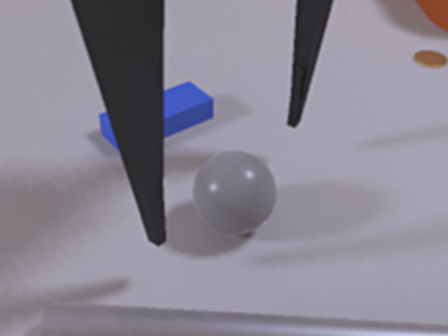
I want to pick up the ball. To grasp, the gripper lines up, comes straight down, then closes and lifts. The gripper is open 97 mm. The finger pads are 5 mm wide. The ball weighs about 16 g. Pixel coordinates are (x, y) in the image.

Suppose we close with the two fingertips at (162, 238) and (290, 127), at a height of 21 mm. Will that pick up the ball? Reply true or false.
true
